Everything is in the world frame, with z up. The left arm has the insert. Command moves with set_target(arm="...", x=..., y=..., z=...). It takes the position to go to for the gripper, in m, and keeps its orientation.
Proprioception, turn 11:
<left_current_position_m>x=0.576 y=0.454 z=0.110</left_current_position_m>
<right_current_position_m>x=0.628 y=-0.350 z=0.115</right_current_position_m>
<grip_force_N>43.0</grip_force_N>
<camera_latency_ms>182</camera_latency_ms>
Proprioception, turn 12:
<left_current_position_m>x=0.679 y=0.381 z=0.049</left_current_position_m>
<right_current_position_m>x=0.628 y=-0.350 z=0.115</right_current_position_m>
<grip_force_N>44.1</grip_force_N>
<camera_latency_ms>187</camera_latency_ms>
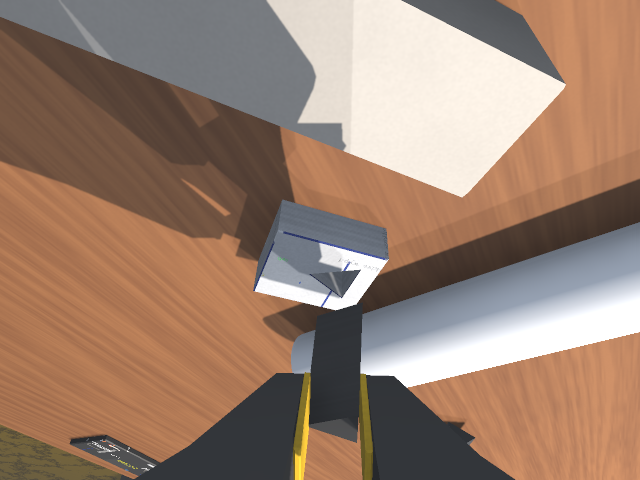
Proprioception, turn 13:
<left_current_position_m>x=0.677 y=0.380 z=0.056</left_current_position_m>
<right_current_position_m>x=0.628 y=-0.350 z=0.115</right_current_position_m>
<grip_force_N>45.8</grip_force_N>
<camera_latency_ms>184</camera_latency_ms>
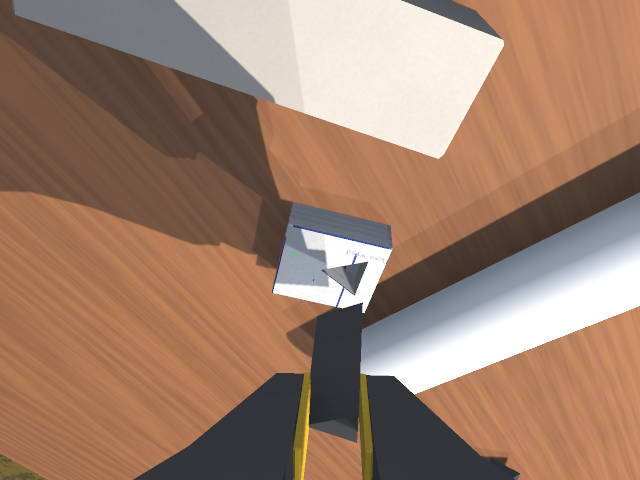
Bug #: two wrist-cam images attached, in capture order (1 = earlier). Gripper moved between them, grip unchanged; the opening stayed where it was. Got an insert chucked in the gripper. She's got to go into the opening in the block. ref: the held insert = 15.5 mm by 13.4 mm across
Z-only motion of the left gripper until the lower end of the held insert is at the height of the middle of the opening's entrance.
set_target(arm="left", x=0.677, y=0.380, z=0.037)
